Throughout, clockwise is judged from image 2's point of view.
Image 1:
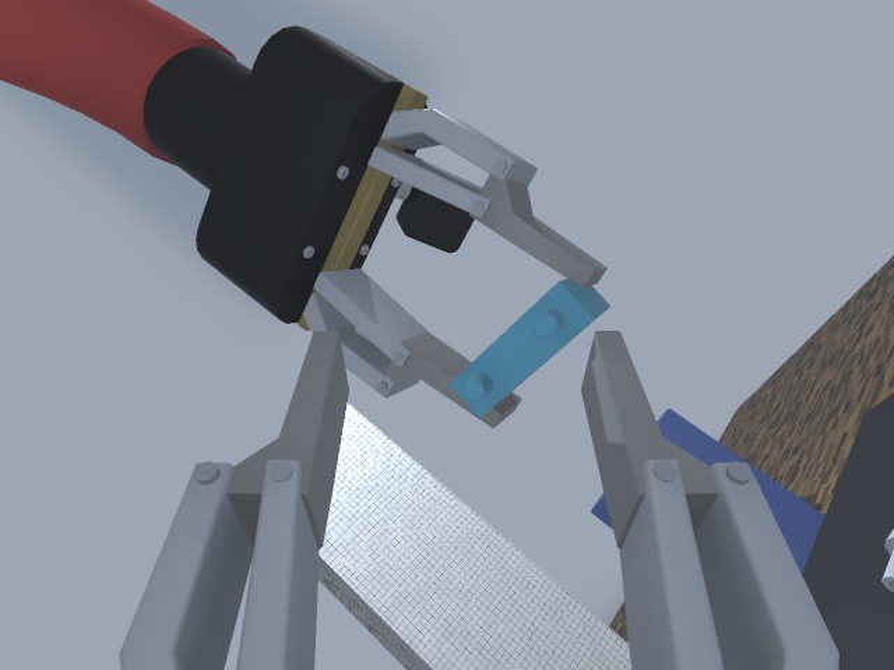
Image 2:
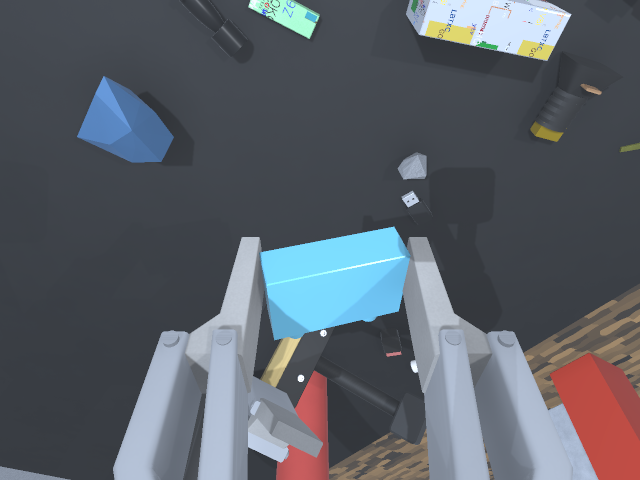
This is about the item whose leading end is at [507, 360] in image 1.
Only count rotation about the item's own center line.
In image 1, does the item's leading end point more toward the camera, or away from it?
Toward

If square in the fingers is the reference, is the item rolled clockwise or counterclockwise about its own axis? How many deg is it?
15 degrees counterclockwise

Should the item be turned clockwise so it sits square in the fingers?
Yes

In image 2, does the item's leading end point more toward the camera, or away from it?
Away
